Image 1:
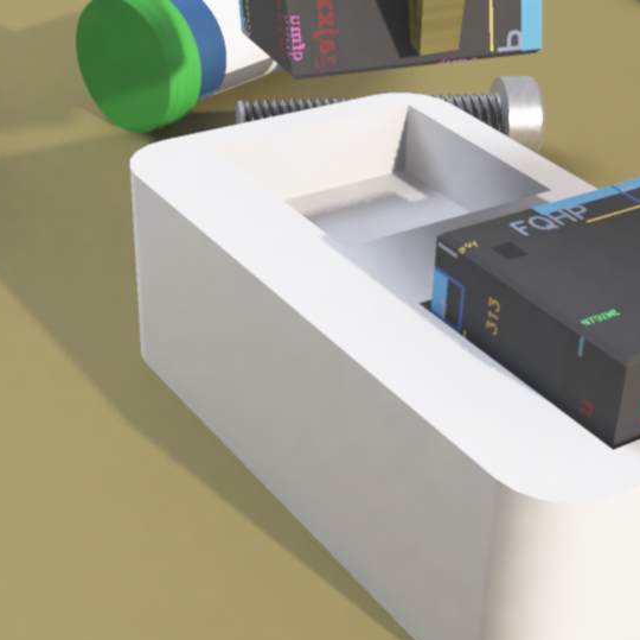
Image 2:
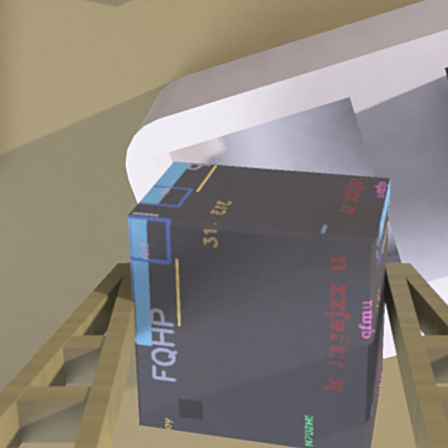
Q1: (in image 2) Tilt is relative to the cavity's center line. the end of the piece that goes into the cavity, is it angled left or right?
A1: right

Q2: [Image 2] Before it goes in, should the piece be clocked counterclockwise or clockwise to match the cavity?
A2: counterclockwise

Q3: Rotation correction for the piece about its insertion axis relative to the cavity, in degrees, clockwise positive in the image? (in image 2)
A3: -18

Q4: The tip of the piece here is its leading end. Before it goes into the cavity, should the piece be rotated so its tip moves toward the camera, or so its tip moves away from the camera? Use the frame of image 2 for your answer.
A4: It should be rotated so its tip moves away from the camera.

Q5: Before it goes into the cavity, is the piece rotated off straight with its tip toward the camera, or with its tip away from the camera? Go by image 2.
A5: It's rotated with its tip toward the camera.

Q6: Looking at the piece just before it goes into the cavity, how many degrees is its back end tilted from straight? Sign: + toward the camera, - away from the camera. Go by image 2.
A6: -3°
